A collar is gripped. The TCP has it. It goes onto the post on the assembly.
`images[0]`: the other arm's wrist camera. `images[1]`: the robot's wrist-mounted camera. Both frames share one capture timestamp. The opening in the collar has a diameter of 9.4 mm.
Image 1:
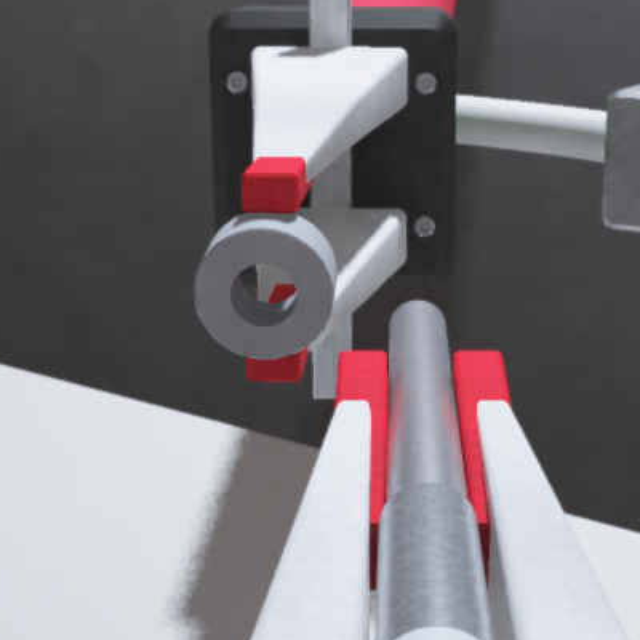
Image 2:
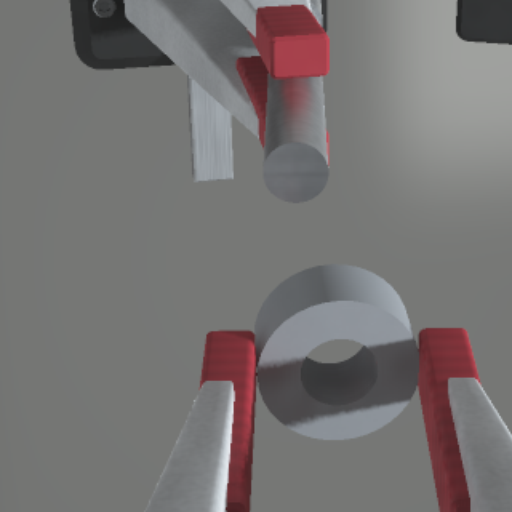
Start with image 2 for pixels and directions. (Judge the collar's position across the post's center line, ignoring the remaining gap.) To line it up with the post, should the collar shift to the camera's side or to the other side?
the camera's side
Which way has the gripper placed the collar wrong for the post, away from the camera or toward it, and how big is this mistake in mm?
Away from the camera, 21.8 mm.
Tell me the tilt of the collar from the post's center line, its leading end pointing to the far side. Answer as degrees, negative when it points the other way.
0
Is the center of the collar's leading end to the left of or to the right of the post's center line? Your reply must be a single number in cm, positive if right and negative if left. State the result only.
0.37
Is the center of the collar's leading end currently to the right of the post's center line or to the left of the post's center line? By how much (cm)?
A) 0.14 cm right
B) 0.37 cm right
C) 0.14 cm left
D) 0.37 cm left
B
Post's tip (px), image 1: (417, 327)
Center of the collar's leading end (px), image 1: (263, 295)
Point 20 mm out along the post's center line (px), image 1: (415, 288)
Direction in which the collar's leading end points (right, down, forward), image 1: [-0.02, 0.31, -0.95]
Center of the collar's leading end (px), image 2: (331, 332)
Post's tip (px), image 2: (295, 173)
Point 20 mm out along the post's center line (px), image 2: (296, 249)
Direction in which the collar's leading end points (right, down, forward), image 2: [-0.09, -0.45, 0.89]
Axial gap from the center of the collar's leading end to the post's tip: 0.09 cm
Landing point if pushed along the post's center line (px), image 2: (331, 328)
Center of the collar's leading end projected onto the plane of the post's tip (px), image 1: (262, 297)
